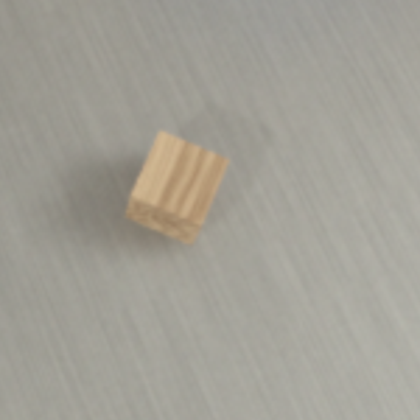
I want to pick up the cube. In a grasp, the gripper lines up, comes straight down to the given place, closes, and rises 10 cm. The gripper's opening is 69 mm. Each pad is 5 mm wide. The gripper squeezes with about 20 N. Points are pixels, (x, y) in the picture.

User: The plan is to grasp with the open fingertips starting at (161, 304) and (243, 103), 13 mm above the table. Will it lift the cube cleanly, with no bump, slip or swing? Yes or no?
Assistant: Yes
